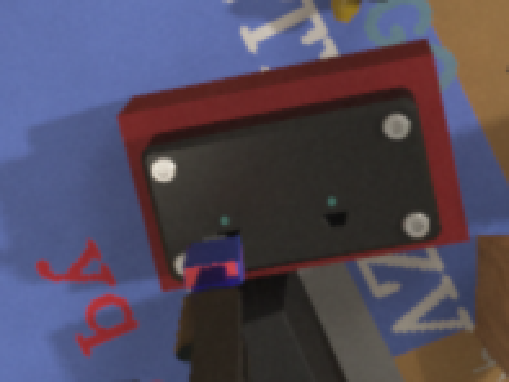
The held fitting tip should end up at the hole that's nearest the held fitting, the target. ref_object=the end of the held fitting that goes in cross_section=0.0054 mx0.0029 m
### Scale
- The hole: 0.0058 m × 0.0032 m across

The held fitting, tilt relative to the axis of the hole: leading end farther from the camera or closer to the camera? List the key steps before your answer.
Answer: If it were straight, the held fitting would be seen about 23° from end-on
It's seen about 11° from end-on
Its rear end leans 23 - 11 = 12° closer to the camera, so its leading end points farther from the camera
Final answer: Farther
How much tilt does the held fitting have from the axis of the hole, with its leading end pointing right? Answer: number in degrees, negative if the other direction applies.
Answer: -3
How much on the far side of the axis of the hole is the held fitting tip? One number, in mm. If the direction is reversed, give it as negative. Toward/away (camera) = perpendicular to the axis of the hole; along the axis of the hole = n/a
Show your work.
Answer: Leading end at (215, 242), hole at (229, 238)
Gap along the axis ≈ 0.7 mm
Pushed straight in, it lands at (215, 241)
Its miss has a component of 6.5 px farther from the camera
Scale that way ≈ 3.98 px/mm
Offset = 6.5 / 3.98 = 1.6 mm
Final answer: 1.6
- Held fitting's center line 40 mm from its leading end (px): (213, 280)
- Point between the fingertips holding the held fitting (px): (224, 324)
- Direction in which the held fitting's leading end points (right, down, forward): [0.00, 0.00, 1.00]
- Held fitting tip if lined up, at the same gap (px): (228, 239)
